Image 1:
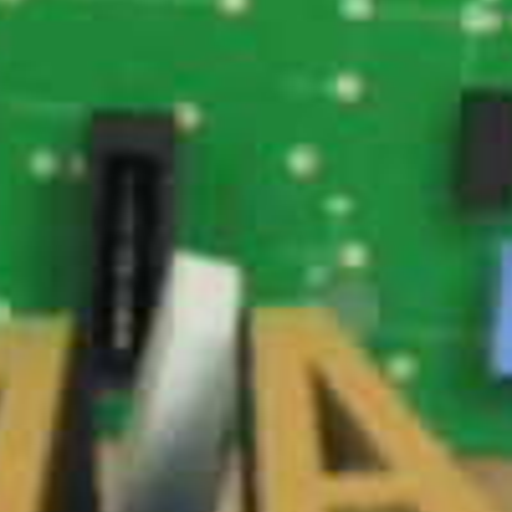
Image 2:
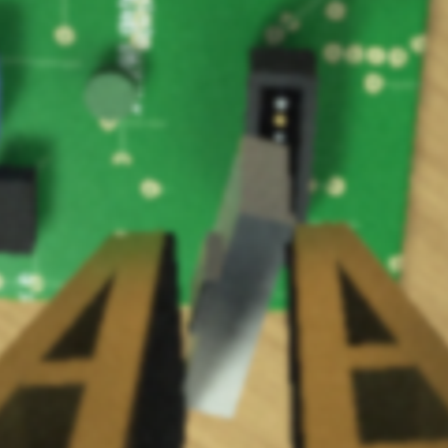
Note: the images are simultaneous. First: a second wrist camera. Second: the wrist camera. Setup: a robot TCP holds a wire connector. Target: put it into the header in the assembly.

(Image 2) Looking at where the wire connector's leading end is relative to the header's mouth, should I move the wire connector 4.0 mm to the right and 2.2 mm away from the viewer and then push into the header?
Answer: No. Roll the wire connector 13° anticlockwise, as seen from its rear end. Then make that move, and push it straight in.
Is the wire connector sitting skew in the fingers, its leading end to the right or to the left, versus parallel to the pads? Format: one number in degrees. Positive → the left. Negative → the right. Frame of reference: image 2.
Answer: 0
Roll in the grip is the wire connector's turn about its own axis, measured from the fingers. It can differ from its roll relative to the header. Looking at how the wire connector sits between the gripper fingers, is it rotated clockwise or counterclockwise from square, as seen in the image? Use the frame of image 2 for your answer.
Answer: Clockwise
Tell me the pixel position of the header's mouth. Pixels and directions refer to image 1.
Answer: [124, 267]
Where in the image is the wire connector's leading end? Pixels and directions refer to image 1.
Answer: [170, 376]
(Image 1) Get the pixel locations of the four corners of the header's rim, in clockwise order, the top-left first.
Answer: [98, 149], [161, 153], [149, 379], [89, 376]
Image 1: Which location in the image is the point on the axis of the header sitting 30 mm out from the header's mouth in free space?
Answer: [110, 407]
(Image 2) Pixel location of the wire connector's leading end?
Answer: [238, 224]
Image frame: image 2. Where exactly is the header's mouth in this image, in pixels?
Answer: [277, 167]
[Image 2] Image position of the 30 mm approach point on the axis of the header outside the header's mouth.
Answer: [279, 299]
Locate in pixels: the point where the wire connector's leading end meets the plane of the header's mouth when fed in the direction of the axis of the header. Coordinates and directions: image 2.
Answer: [241, 149]
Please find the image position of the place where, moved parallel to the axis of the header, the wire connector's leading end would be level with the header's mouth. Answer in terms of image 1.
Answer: [173, 293]
